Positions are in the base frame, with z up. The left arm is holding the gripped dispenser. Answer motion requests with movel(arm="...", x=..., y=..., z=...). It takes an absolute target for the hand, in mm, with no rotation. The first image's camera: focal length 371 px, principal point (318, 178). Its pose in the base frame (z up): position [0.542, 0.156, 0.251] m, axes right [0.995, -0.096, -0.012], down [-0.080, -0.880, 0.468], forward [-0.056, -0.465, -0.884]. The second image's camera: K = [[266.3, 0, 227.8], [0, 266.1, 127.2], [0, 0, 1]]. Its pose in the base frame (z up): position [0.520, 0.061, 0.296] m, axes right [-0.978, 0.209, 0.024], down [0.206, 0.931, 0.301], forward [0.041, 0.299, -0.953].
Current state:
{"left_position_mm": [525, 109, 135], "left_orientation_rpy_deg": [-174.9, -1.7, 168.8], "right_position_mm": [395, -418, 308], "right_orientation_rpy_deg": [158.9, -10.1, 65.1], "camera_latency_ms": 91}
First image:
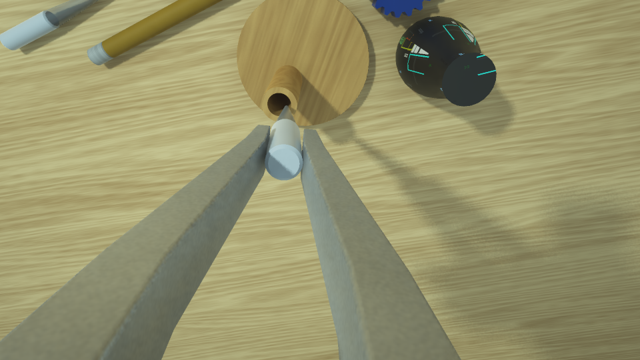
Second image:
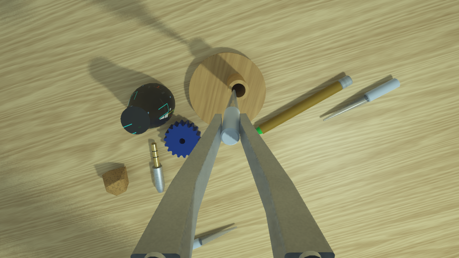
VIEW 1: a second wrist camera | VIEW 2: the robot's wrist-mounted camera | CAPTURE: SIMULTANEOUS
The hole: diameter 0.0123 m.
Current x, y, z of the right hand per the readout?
[395, -418, 308]

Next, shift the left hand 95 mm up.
movel(arm="left", x=525, y=109, z=230)

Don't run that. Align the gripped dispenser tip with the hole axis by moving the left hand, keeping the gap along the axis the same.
movel(arm="left", x=521, y=110, z=135)

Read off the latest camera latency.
91 ms
